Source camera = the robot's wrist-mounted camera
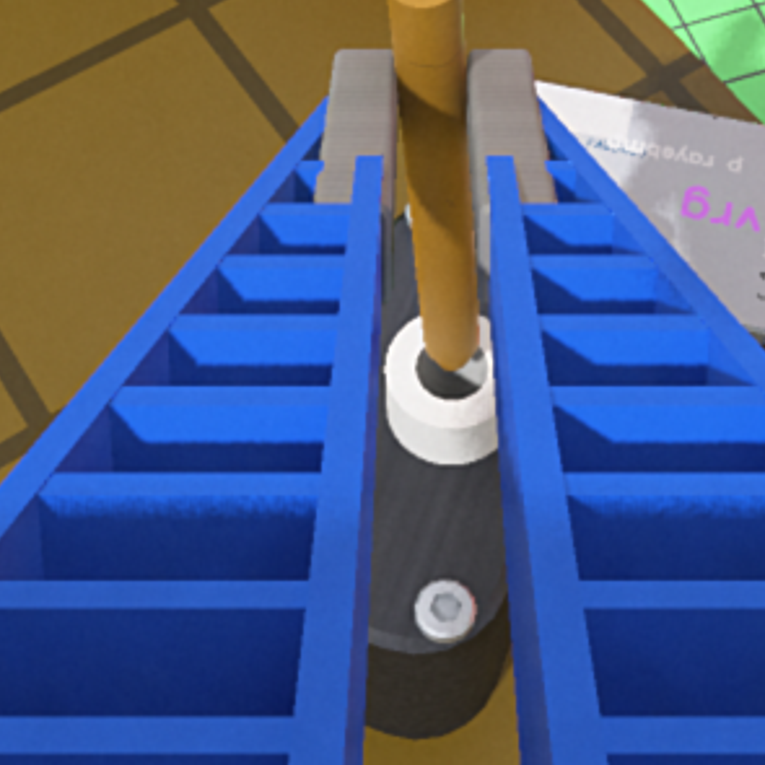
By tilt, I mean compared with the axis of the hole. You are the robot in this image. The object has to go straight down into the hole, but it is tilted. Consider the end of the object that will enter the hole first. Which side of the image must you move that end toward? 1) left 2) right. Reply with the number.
1

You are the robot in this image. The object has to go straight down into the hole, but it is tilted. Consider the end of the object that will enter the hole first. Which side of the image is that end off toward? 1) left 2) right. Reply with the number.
2

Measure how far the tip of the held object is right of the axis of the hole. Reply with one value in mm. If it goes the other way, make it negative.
0

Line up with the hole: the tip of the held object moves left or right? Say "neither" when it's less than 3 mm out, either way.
neither

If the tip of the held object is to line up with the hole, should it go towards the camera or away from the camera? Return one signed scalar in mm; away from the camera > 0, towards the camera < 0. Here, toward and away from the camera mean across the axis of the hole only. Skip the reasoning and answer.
-1

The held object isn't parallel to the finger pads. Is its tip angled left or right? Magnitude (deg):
Right, 3 degrees

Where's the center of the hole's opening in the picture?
[451, 367]

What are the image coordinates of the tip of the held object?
[452, 355]

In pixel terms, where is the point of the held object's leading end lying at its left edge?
[435, 355]

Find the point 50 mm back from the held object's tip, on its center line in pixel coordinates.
[432, 92]

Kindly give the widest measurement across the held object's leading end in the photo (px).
34 px

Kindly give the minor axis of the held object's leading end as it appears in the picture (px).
30 px

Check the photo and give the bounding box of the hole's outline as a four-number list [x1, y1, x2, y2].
[415, 335, 488, 400]

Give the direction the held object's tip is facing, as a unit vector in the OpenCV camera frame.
[0.05, 0.59, 0.81]

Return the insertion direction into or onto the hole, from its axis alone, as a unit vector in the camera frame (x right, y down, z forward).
[0.00, 0.59, 0.81]

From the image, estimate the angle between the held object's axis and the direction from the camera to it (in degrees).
28 degrees

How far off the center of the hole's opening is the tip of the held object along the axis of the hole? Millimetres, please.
2 mm
